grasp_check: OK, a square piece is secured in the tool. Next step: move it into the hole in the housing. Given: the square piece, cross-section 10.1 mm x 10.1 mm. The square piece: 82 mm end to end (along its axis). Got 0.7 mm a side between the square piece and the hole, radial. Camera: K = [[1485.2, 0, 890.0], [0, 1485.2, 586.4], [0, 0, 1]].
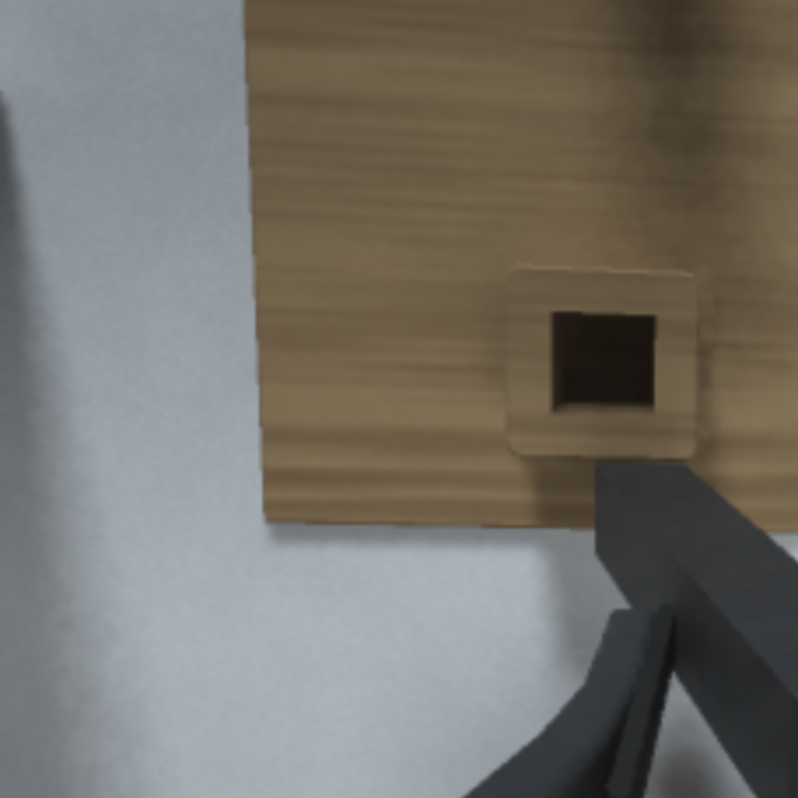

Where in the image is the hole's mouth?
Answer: x=603, y=365
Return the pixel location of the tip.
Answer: x=638, y=507
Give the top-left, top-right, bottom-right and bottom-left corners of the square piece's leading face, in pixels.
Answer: x=598, y=468, x=679, y=467, x=677, y=545, x=598, y=547
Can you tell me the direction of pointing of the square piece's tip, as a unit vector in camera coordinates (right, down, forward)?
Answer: [-0.33, -0.25, 0.91]
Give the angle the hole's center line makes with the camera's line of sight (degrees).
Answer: 4 degrees
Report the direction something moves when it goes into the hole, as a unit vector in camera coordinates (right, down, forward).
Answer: [-0.14, -0.20, 0.97]
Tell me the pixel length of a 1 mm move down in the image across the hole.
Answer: 9.0
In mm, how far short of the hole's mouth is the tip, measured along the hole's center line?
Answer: Hard to tell from nearly end-on: roughly 0 to 6 mm. A side view would settle it.
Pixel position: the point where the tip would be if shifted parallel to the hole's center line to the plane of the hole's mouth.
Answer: x=639, y=505
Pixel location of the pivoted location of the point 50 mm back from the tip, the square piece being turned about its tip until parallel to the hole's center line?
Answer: x=624, y=600
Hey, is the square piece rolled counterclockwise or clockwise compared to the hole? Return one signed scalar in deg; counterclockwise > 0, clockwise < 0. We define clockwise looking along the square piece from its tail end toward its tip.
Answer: 0
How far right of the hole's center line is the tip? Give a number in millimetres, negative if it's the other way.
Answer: +3
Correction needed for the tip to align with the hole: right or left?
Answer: left
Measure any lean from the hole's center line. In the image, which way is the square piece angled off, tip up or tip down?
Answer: Tip up
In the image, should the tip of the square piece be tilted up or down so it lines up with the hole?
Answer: down
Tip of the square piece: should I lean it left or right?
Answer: Right.
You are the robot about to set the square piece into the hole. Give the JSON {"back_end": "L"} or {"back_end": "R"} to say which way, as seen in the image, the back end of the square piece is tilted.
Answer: {"back_end": "R"}
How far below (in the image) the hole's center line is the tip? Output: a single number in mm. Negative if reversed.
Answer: +16
